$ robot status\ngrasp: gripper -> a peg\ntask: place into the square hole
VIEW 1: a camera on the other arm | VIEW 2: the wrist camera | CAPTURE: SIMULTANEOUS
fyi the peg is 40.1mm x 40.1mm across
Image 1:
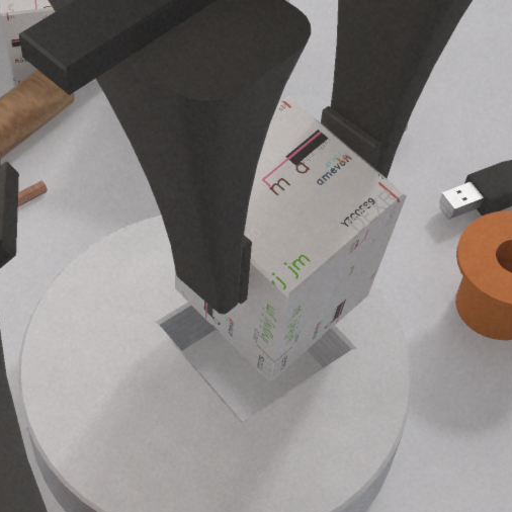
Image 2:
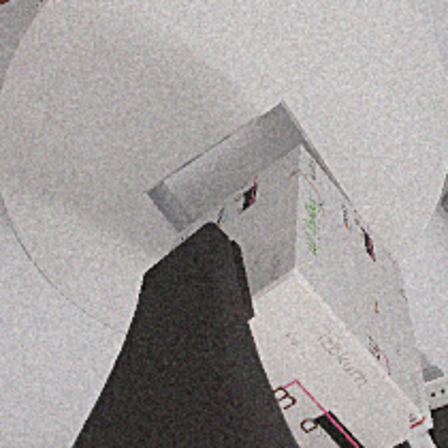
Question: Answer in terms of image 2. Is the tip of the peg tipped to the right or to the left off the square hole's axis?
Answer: right

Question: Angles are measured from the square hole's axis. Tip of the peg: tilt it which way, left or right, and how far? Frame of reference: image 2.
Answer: 10° to the left

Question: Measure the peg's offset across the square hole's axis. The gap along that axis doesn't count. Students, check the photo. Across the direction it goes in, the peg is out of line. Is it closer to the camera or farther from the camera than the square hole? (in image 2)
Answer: Farther

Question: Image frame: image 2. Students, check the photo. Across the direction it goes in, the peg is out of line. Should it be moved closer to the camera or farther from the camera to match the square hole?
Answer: Closer

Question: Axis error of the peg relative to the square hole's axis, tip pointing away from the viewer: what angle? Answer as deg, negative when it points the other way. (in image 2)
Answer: +3

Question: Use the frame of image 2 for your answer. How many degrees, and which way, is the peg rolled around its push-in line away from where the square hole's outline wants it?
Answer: 6° counterclockwise.
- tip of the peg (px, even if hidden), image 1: (270, 293)
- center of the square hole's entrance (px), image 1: (254, 335)
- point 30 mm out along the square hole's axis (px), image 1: (259, 277)
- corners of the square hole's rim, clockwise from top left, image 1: (158, 323), (265, 258), (352, 347), (242, 419)
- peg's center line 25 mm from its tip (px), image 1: (277, 256)
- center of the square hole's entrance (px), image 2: (256, 210)
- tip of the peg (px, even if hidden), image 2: (285, 249)
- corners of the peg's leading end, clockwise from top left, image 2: (179, 235), (300, 146), (395, 262), (273, 338)
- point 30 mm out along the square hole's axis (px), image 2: (271, 266)
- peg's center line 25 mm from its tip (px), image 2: (282, 301)
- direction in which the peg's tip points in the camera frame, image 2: [0.12, -0.45, 0.88]
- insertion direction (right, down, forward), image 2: [-0.06, -0.46, 0.89]
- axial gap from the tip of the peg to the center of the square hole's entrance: 1.33 cm
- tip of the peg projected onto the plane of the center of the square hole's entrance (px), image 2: (278, 225)
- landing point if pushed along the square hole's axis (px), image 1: (267, 318)

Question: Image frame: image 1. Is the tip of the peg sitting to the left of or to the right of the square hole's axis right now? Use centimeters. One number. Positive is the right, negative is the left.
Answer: +0.35

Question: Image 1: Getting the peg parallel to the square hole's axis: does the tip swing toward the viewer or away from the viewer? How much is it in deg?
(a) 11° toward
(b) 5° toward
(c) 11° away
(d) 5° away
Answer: a

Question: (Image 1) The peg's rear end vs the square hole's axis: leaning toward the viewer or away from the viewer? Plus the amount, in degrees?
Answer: 11° toward
